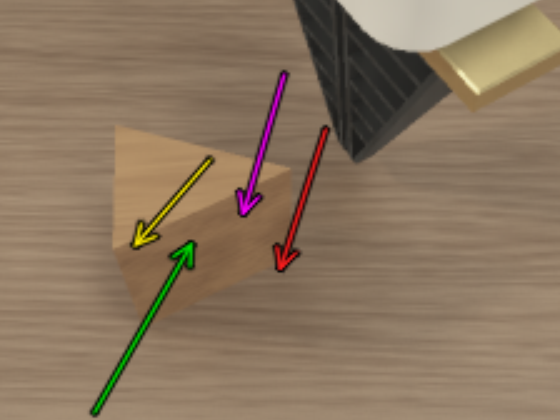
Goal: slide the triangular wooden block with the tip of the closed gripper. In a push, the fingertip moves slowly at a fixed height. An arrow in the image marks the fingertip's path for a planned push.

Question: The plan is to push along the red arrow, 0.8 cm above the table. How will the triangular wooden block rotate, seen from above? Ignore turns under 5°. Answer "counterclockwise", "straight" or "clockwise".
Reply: clockwise

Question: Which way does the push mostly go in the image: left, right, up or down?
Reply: down

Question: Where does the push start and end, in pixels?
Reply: From (325, 128) to (280, 268)
